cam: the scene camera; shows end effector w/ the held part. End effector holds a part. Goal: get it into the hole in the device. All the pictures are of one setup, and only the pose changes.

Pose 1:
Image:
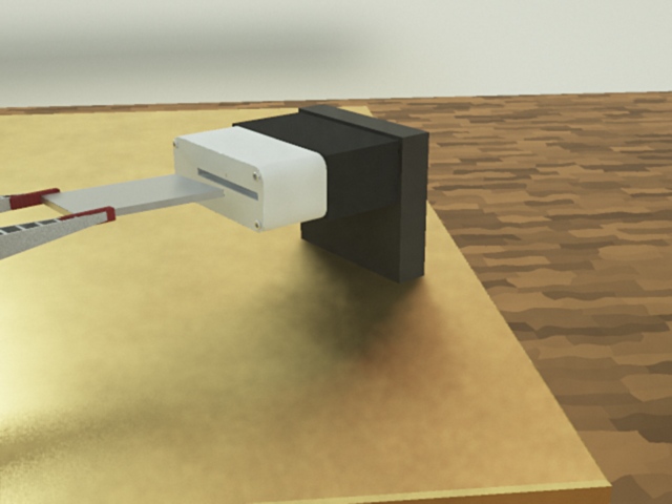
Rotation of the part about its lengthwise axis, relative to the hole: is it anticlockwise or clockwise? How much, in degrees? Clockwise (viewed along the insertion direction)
Anticlockwise, 6 degrees
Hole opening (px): [226, 183]
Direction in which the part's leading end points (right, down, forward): [0.84, -0.19, 0.51]

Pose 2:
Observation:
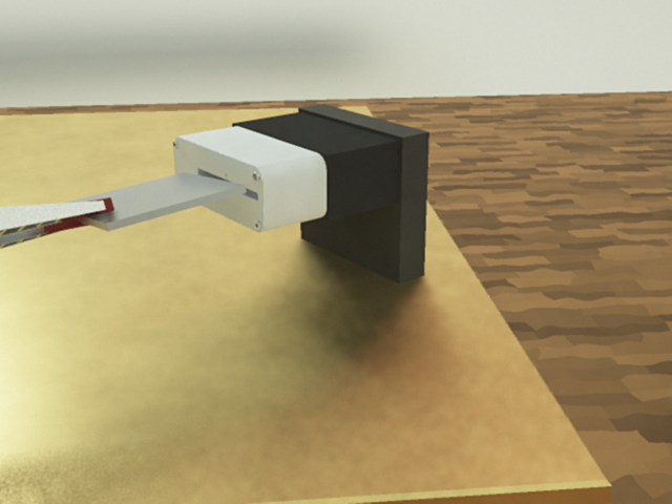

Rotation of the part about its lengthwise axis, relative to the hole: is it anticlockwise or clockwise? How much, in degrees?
Anticlockwise, 6 degrees
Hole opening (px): [226, 183]
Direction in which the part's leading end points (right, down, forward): [0.77, -0.27, 0.58]

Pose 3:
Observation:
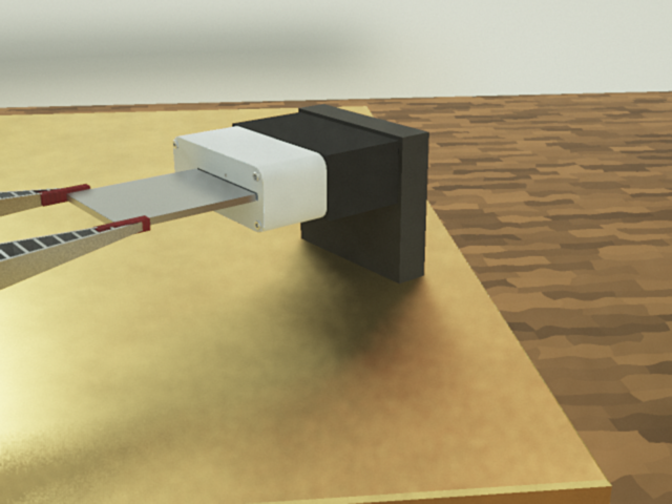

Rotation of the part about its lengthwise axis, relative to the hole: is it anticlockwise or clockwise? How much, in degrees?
0 degrees
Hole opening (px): [226, 183]
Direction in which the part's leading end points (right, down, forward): [0.79, -0.22, 0.57]

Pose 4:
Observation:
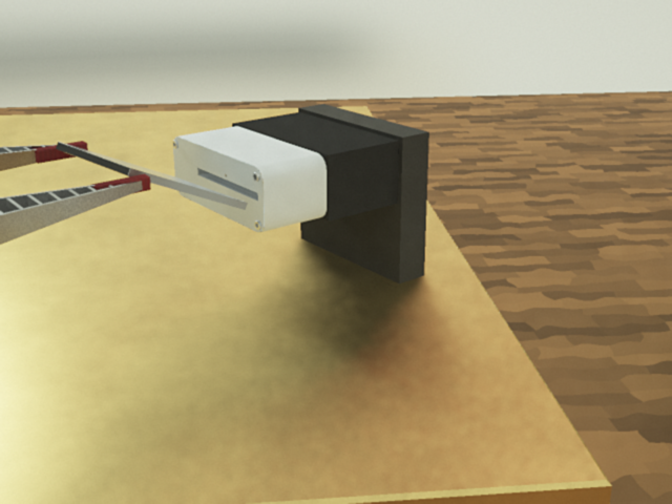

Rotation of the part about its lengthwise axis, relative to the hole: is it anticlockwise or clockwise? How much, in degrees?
0 degrees
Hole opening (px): [226, 183]
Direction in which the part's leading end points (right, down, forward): [0.61, 0.16, 0.77]
